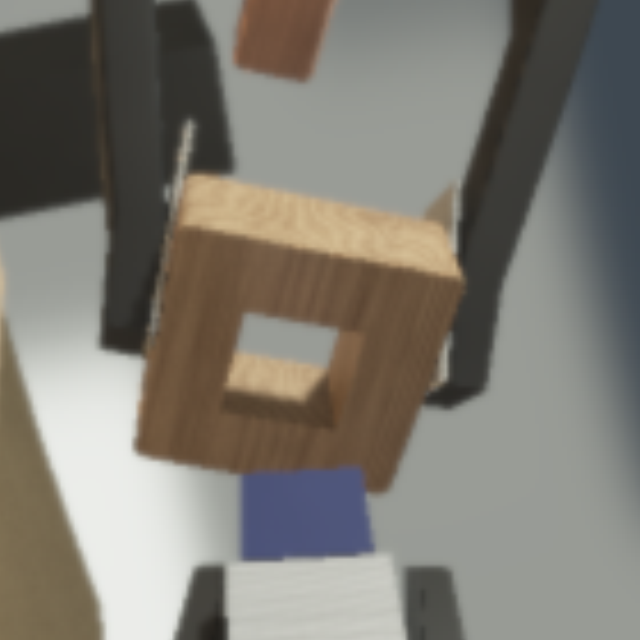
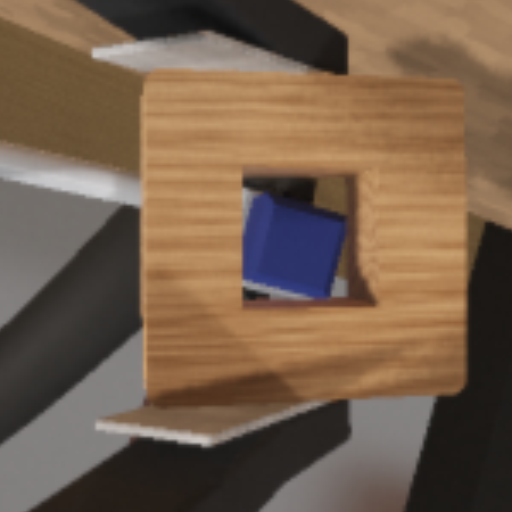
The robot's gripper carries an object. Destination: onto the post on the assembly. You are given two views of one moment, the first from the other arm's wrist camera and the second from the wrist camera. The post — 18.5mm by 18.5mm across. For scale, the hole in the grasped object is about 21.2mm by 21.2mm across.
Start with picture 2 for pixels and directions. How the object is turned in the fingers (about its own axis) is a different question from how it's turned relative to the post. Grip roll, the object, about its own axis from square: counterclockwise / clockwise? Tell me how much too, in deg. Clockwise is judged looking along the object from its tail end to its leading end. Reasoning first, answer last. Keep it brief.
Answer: Across its leading end, its midline runs from (285, 95) to (287, 379)
Square in the fingers, that would run from (285, 95) to (287, 379)
So it's rolled about 0°
=> 0°

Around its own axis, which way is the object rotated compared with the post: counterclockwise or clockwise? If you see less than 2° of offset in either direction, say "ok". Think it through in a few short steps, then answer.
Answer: Across its leading end, its midline runs from (285, 95) to (287, 379)
Matched to the post, that would run from (322, 101) to (250, 376)
So it's rolled about 15° counterclockwise
=> Counterclockwise

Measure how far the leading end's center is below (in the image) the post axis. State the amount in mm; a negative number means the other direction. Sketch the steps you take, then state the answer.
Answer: Leading end at (286, 237), post at (299, 247)
Gap along the axis ≈ 25.2 mm
Pushed straight on, it lands at (262, 237)
Its miss has a component of 10.1 px up in the image
Scale that way ≈ 4.91 px/mm
Offset = 10.1 / 4.91 = 2.1 mm
=> -2.1

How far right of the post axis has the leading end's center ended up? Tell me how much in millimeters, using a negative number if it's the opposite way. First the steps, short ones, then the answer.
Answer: Leading end at (286, 237), post at (299, 247)
Gap along the axis ≈ 25.2 mm
Pushed straight on, it lands at (262, 237)
Its miss has a component of 37.1 px left
Scale that way ≈ 4.83 px/mm
Offset = 37.1 / 4.83 = 7.7 mm
=> -7.7
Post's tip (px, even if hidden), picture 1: (301, 506)
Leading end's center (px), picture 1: (292, 374)
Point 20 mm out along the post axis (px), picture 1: (295, 428)
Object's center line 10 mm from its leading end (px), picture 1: (289, 342)
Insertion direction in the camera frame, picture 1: [0.10, 0.40, -0.91]
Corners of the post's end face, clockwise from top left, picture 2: (275, 204), (341, 222), (324, 290), (256, 273)
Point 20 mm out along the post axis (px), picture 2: (322, 248)
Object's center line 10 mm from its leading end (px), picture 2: (298, 237)
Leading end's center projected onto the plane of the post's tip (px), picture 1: (299, 468)
